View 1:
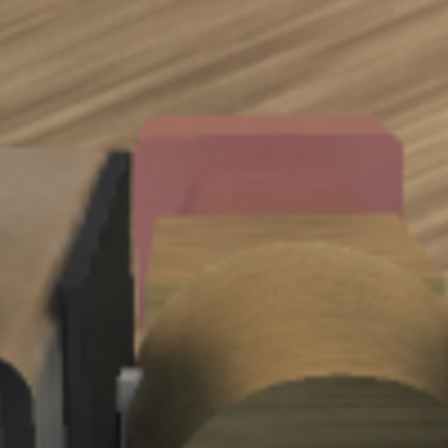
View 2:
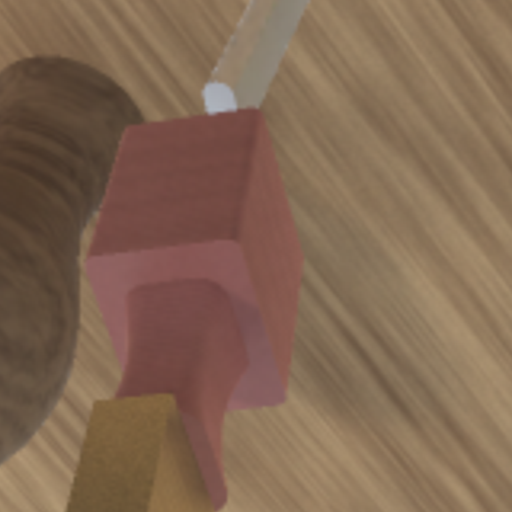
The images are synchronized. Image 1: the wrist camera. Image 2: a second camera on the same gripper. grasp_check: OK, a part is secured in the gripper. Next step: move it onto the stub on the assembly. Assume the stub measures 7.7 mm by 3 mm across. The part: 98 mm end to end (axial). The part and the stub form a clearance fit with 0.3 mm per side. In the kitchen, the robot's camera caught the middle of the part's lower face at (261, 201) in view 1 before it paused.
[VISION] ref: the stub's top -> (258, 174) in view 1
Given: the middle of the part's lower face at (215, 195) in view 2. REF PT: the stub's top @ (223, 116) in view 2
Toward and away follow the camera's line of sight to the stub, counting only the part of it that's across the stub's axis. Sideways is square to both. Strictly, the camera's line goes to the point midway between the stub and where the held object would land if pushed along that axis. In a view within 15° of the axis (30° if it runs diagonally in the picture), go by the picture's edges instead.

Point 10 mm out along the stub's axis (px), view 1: (264, 165)
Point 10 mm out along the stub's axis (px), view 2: (194, 175)
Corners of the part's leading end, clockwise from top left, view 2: (121, 124), (261, 103), (306, 262), (172, 279)
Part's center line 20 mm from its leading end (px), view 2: (185, 339)
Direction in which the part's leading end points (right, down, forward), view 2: [0.10, -0.41, 0.91]
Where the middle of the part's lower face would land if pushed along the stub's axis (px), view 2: (251, 118)
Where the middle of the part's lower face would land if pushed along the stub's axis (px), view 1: (254, 210)
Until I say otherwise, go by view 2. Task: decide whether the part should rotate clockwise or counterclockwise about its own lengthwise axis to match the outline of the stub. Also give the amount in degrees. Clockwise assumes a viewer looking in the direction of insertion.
4° clockwise
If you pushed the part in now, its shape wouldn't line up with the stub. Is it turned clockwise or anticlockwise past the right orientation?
It's turned anticlockwise past it.
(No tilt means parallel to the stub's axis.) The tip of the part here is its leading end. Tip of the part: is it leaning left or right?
Left.
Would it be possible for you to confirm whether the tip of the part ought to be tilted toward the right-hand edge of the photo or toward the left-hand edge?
It ought to be tilted toward the right-hand edge.
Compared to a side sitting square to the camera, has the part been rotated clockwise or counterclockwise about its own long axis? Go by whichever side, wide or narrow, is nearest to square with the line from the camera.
Counterclockwise
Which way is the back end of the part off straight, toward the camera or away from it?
Toward the camera, by 4°.
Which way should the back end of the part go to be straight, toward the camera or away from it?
Away from the camera, by 4°.
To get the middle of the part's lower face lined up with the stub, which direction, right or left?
Left
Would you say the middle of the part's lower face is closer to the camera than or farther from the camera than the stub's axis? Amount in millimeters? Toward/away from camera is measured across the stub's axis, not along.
1.3 mm closer
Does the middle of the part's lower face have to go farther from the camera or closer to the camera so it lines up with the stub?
Farther
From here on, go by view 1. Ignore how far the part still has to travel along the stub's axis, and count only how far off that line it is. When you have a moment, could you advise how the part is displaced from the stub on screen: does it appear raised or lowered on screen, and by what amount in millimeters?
Lowered, 2.8 mm
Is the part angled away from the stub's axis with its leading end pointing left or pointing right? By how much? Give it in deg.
1° right
